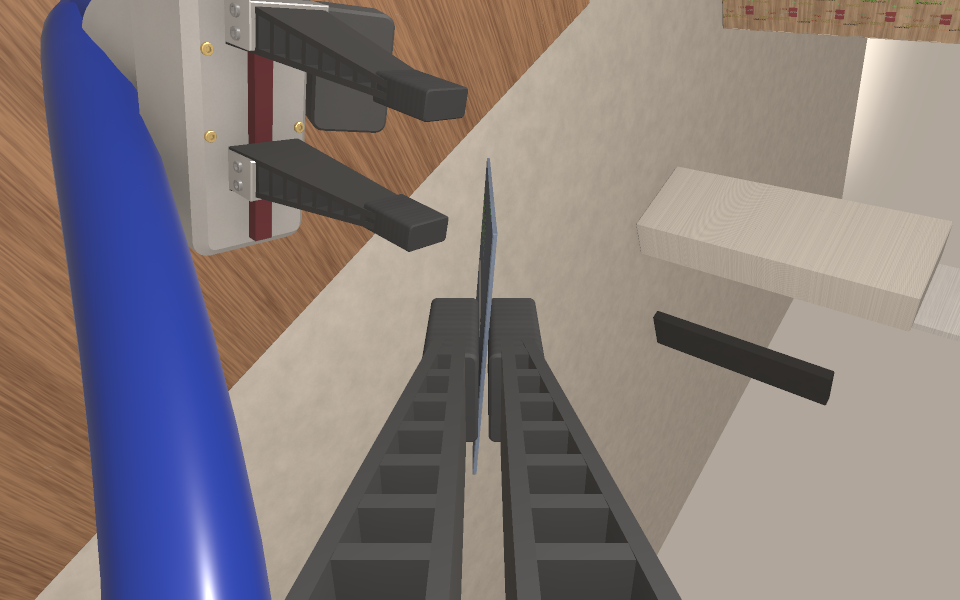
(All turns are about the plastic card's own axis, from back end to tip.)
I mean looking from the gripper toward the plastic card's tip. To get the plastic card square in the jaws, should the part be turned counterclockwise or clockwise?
counterclockwise
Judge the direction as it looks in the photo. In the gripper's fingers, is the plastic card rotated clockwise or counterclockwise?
clockwise
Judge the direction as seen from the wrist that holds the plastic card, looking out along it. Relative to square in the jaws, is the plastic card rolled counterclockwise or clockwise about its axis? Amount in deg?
clockwise, 4°
